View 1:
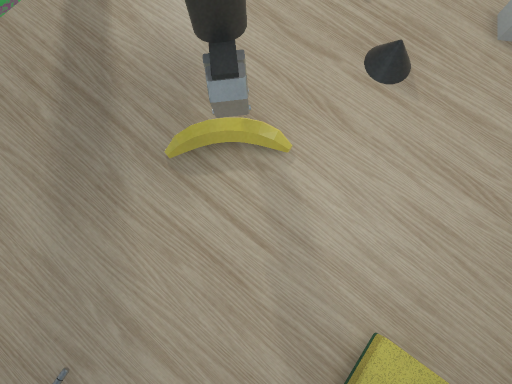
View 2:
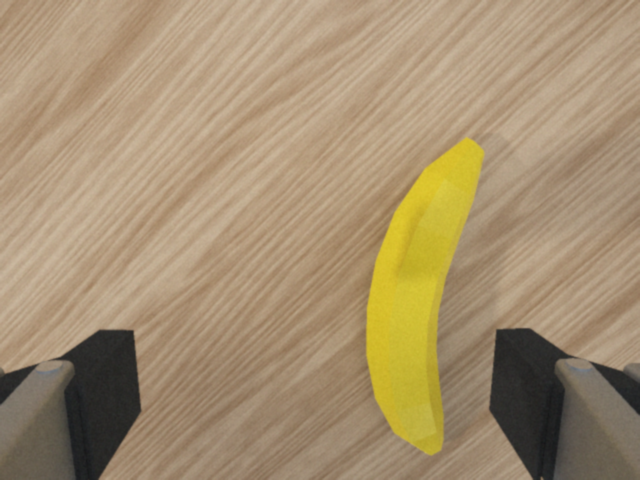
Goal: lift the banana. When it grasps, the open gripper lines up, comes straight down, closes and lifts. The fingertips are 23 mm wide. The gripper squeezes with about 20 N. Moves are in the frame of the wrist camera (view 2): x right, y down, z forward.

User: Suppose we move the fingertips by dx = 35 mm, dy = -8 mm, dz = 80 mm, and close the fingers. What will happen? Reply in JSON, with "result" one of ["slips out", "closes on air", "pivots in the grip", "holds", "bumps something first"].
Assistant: {"result": "holds"}

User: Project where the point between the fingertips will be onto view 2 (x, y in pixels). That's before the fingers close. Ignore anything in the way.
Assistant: (398, 300)
